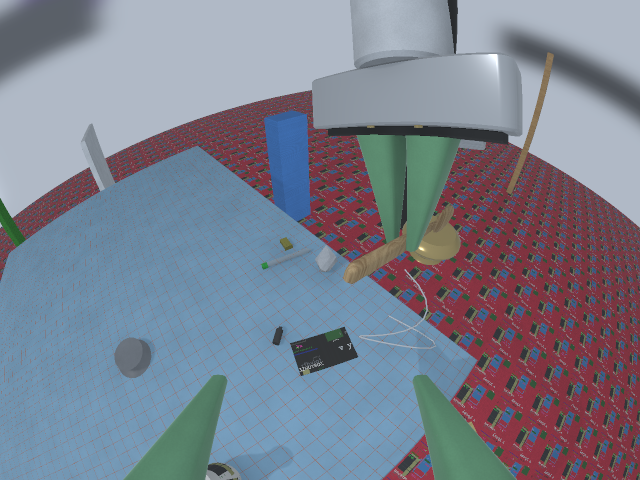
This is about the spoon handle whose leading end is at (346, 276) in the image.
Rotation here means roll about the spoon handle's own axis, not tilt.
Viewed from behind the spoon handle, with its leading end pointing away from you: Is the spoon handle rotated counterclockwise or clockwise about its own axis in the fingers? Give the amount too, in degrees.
18 deg counterclockwise
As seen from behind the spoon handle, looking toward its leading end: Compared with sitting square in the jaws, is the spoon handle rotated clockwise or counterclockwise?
counterclockwise
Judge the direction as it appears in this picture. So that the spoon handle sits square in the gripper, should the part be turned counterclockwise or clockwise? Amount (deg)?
18 deg counterclockwise
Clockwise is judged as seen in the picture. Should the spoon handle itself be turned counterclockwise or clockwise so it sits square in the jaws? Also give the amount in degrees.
18 deg counterclockwise
